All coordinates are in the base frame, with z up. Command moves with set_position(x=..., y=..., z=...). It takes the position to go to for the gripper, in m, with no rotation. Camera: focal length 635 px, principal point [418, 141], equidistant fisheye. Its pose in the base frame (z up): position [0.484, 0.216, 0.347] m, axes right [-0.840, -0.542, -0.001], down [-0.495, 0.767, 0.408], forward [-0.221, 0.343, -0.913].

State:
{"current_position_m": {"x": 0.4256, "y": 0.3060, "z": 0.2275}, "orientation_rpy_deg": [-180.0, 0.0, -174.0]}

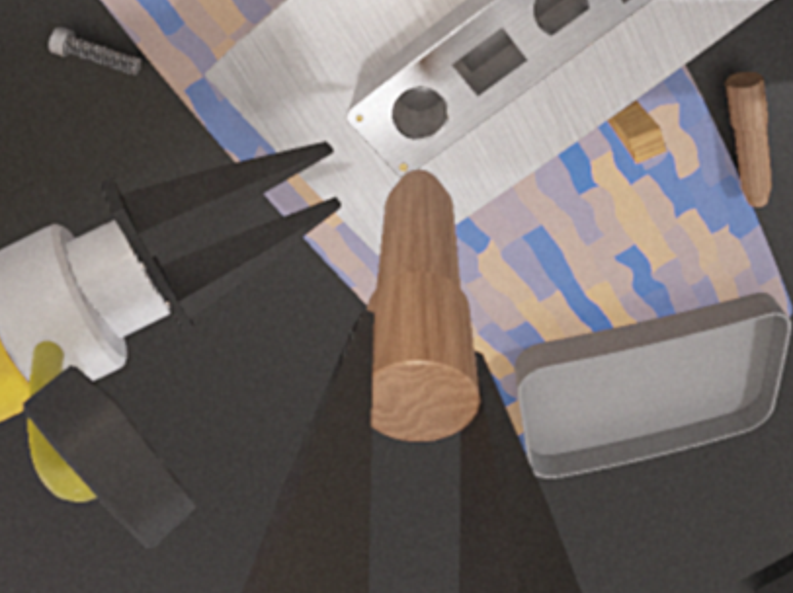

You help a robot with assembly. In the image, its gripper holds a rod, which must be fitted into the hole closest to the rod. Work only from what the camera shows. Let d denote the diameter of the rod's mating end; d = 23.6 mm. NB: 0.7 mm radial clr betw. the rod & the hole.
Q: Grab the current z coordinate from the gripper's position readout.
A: 0.2275
